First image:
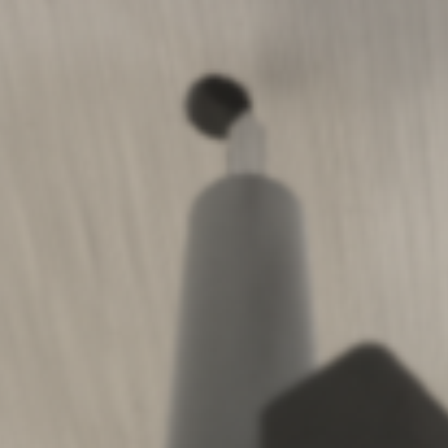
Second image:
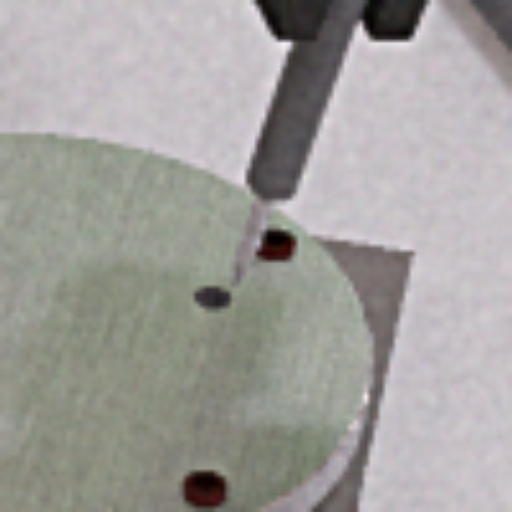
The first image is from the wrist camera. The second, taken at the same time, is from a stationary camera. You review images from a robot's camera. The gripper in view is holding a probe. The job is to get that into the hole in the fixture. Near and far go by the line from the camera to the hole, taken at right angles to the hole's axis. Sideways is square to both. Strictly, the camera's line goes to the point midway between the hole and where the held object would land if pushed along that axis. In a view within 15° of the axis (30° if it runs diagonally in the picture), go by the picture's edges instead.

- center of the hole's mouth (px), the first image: (218, 107)
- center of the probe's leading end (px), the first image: (247, 114)
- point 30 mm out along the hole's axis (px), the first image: (112, 282)
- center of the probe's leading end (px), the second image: (234, 287)
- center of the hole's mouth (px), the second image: (212, 297)
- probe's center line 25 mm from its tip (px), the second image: (279, 159)
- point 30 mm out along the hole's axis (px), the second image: (227, 132)
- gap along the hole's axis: 2.5 mm
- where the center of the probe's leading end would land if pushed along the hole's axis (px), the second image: (232, 300)
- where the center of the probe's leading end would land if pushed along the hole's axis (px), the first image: (253, 102)

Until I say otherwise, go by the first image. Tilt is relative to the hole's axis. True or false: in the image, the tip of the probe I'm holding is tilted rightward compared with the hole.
False

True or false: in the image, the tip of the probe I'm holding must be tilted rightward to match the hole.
True

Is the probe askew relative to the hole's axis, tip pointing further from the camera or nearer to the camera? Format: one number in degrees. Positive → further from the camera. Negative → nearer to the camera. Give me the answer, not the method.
6

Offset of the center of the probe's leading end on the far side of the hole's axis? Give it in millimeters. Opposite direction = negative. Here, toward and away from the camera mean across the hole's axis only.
-2.0
